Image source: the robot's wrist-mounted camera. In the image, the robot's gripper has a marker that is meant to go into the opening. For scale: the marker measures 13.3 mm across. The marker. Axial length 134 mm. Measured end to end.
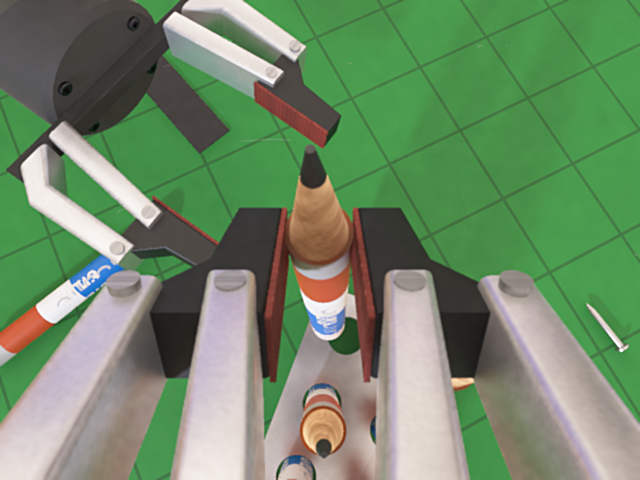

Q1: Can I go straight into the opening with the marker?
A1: Not yet. Swing the marker's rear end 7 degrees down in the image, pivoting on its leading end. Shift the marker 8.0 mm right and 4.4 mm down in the image. Then guide it straight in.

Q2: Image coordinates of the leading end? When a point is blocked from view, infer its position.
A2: (328, 323)

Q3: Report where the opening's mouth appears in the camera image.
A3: (346, 335)

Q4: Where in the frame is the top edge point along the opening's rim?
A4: (346, 316)

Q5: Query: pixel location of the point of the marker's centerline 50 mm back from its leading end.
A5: (325, 296)

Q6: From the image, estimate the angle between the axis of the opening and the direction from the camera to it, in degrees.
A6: 4 degrees

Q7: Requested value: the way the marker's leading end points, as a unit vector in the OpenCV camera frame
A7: [0.03, 0.34, 0.94]

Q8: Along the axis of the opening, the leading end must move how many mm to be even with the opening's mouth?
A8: Unclear when looking along the axis: roughly 0 to 14 mm. A side view would help.

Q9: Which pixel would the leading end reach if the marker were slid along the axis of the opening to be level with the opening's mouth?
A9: (327, 325)
